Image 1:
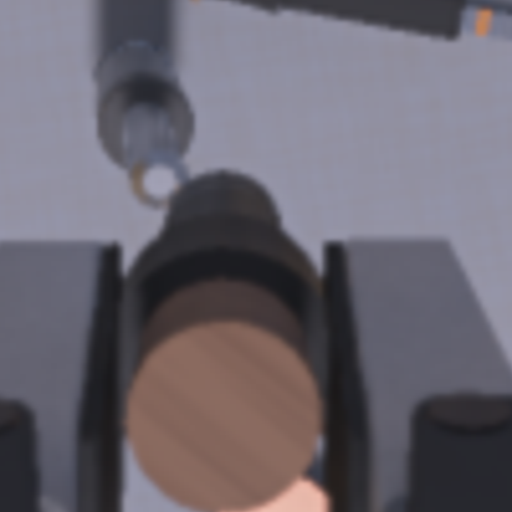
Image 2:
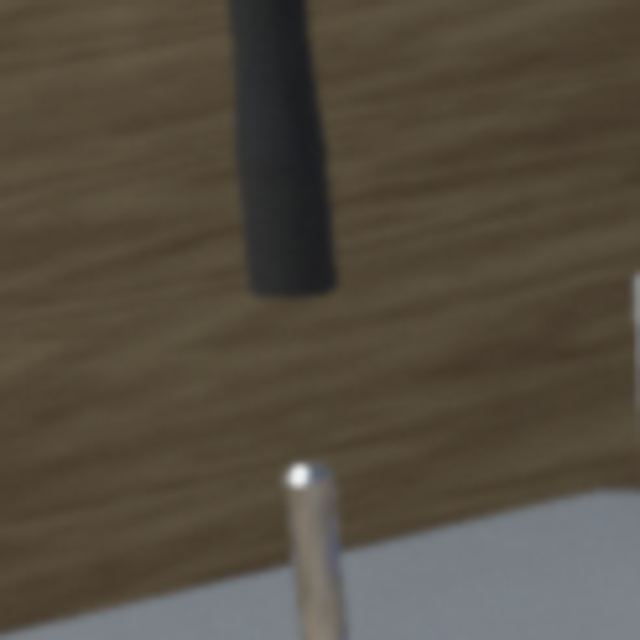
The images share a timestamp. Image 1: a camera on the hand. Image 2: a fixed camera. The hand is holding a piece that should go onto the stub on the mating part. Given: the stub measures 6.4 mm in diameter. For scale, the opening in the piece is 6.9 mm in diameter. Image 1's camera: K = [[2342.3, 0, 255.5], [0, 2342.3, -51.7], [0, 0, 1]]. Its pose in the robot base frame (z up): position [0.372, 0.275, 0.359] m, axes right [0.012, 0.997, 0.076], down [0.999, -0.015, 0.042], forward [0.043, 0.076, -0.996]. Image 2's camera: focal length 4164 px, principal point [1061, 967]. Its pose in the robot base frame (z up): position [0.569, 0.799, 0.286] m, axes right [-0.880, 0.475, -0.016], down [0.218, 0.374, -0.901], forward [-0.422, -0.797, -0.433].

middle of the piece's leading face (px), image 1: [222, 229]
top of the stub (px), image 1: [159, 181]
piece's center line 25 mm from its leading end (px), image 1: [222, 267]
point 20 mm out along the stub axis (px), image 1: [166, 209]
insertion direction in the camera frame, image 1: [-0.08, -0.04, 1.00]
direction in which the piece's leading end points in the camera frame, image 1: [-0.01, -0.02, 1.00]
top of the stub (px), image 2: [307, 464]
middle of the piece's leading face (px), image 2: [293, 290]
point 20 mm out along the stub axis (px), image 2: [293, 319]
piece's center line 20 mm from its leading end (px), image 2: [279, 136]
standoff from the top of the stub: 0.0253 m
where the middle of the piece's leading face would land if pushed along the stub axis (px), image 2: [311, 476]
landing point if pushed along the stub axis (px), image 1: [208, 191]
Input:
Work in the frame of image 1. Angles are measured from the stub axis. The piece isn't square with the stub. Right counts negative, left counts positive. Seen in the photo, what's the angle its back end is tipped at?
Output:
4°
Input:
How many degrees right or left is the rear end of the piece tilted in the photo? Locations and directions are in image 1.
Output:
4° left.
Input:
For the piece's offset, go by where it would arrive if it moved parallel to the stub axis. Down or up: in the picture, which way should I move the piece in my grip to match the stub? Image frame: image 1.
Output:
up
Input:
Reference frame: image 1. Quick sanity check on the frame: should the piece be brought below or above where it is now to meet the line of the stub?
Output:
Above
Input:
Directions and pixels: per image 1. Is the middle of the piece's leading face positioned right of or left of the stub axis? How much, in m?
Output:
0.0052 m right
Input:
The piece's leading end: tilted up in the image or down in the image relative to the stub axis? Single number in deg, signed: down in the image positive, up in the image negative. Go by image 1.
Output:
2
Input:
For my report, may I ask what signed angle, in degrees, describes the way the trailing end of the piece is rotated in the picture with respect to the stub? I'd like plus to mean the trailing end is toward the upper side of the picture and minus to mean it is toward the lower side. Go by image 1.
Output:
+2°
